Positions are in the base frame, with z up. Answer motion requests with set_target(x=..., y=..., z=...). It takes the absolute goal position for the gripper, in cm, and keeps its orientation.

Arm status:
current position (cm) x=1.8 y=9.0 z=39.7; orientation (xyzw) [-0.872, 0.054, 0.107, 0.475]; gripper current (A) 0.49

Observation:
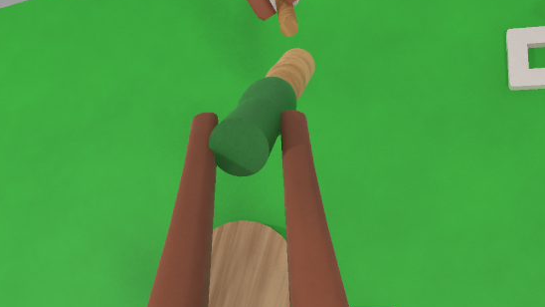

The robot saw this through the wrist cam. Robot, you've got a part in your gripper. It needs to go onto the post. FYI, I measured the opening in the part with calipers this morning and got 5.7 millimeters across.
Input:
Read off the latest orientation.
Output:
[-0.872, 0.054, 0.107, 0.475]
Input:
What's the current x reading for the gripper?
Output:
1.8 cm
